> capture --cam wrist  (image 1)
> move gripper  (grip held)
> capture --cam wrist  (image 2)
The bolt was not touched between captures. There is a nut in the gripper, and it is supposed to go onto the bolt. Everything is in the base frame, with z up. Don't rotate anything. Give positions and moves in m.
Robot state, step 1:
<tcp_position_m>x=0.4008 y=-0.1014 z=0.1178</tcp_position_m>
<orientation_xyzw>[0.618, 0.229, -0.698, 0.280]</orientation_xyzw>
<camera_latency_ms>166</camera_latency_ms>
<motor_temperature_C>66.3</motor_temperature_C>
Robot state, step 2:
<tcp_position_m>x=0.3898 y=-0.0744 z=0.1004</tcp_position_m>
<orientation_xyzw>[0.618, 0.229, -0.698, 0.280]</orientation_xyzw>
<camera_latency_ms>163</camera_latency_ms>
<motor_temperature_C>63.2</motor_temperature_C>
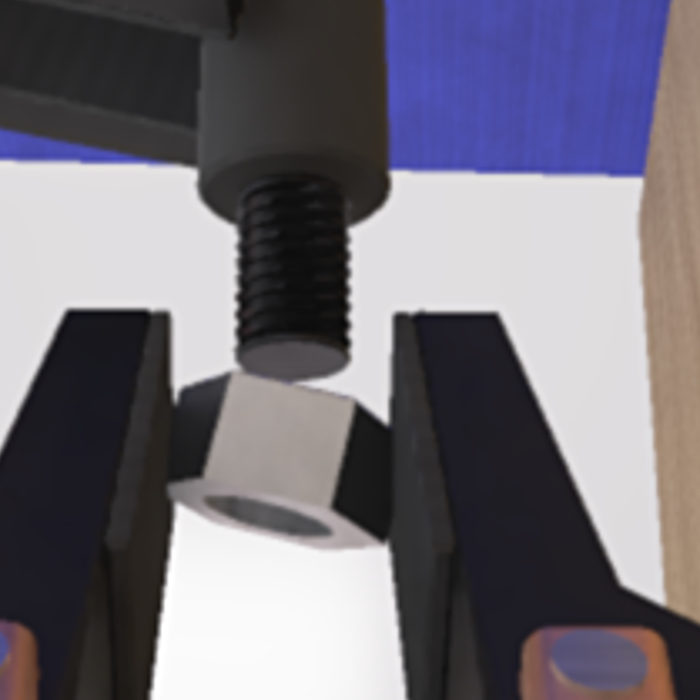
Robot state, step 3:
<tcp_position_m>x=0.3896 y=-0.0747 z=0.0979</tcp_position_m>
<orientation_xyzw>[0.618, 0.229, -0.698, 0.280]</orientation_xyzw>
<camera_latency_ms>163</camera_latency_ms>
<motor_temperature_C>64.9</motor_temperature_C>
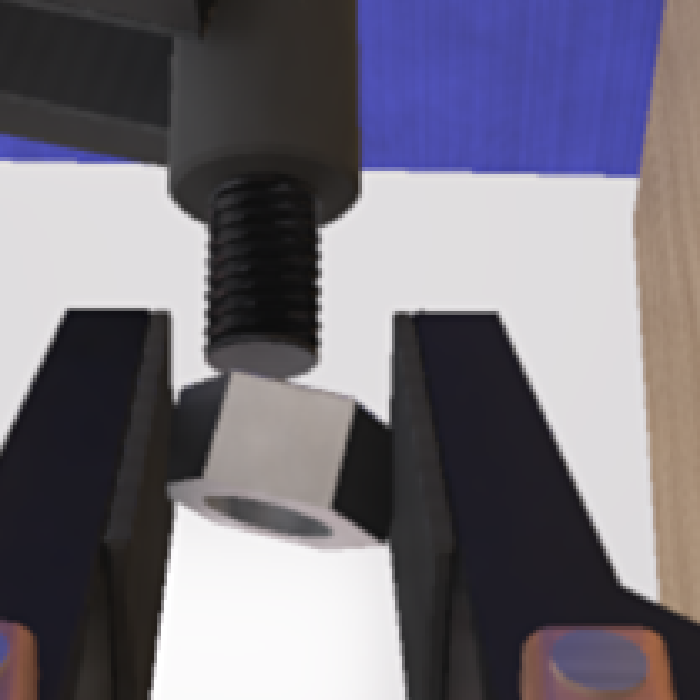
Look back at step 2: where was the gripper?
x=0.3898 y=-0.0744 z=0.1004
